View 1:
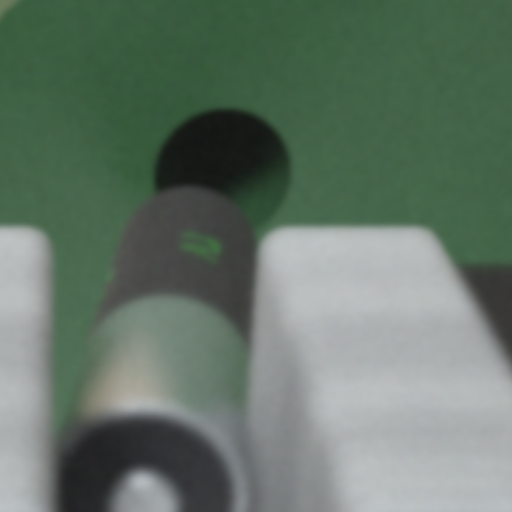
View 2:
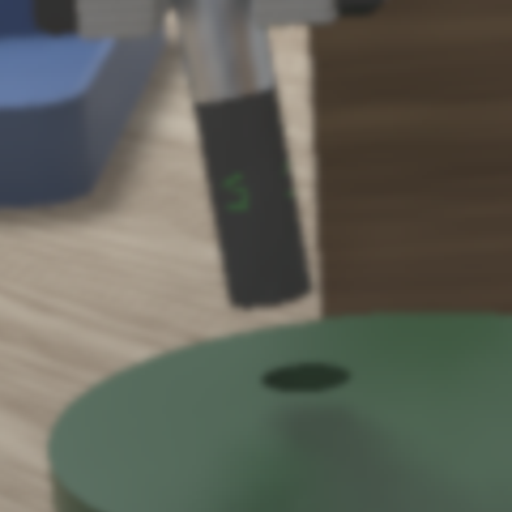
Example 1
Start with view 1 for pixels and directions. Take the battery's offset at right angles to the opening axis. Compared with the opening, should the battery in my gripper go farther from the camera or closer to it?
It should go closer to the camera.
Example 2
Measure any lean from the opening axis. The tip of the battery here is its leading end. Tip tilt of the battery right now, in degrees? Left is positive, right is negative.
-6°
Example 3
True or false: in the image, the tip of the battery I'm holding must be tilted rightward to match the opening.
False
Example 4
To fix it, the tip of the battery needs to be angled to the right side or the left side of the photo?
It needs to be angled to the left side.
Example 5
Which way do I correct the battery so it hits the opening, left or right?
right
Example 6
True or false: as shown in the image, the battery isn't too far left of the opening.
False
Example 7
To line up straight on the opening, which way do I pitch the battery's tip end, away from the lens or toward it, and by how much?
Toward the lens, 7°
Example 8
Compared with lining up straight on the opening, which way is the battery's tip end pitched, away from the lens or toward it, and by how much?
Away from the lens, 7°
